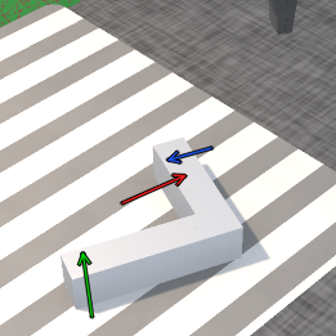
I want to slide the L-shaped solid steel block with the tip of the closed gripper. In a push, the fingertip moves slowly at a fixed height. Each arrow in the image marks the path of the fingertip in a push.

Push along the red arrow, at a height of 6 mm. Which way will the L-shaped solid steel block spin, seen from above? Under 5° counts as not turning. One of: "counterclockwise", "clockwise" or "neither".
clockwise
